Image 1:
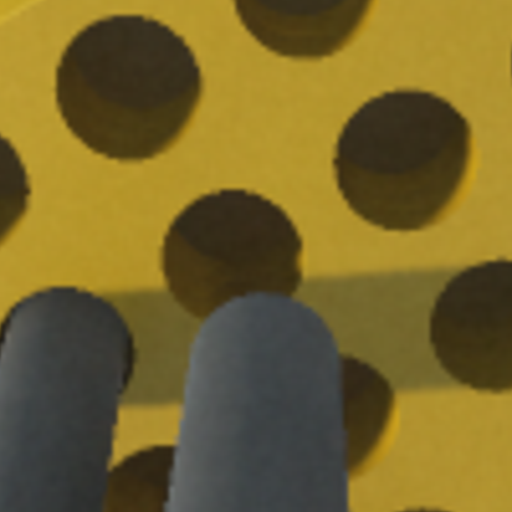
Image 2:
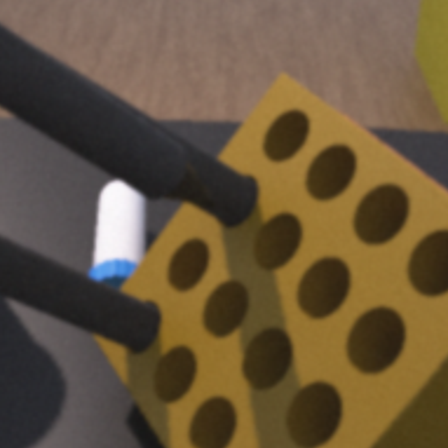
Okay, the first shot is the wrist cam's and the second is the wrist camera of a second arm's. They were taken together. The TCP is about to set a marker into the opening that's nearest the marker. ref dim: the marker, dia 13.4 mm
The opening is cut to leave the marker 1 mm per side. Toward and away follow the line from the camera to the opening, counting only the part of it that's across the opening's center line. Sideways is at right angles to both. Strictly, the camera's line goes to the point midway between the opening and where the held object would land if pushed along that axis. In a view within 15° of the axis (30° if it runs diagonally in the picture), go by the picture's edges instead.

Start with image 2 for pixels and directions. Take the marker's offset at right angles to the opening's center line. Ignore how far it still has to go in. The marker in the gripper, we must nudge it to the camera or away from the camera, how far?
Away from the camera, 4.1 mm.
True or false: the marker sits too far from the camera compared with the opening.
False
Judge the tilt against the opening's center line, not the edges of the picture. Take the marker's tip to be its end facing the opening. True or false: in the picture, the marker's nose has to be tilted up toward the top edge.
True
